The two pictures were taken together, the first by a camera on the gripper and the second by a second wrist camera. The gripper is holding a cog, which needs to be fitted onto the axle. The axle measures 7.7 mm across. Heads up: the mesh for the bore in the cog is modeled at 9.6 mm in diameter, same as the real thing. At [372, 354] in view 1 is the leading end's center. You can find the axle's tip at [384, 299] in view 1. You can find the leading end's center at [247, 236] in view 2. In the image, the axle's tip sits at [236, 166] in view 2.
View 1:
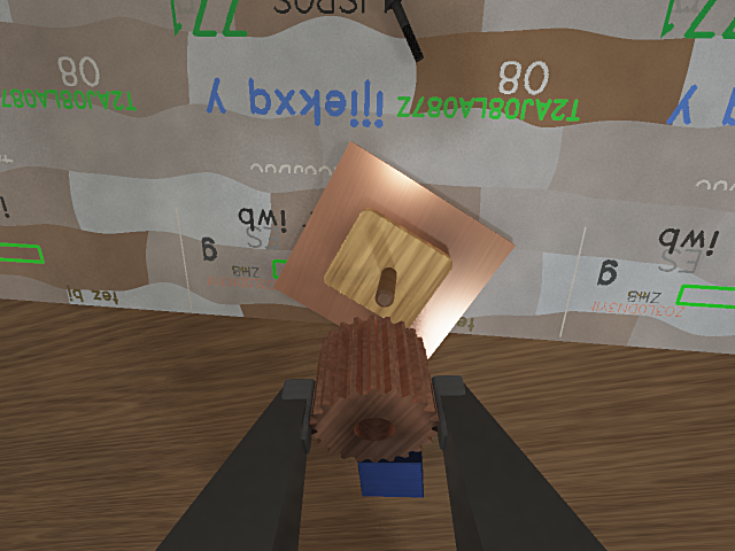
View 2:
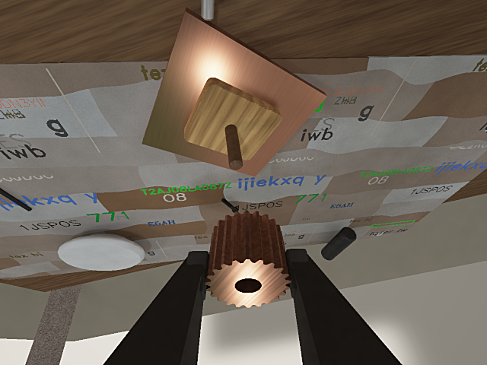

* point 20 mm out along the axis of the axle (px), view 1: [380, 321]
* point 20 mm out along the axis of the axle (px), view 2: [240, 197]
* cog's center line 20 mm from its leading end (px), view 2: [248, 278]
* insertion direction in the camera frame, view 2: [-0.13, -0.79, 0.60]
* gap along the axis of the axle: 4.1 cm
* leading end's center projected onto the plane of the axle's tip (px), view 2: [236, 166]
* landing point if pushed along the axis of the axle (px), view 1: [383, 300]
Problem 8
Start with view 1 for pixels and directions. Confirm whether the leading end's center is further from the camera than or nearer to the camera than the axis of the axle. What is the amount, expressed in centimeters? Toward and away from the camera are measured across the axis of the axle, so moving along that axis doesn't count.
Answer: 0.0 cm
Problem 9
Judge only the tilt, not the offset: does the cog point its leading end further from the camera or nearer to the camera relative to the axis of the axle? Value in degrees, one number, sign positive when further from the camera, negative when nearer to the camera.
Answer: -16
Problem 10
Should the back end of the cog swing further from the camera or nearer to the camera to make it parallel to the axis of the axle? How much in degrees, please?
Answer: nearer, 16 deg
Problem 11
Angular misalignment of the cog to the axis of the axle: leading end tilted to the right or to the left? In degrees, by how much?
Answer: left, 9 deg
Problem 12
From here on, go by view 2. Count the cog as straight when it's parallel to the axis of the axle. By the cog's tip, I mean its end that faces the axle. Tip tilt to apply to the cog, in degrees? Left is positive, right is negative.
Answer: +5°
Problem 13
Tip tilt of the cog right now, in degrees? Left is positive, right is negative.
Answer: -5°
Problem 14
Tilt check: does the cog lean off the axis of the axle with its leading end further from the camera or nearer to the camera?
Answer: further
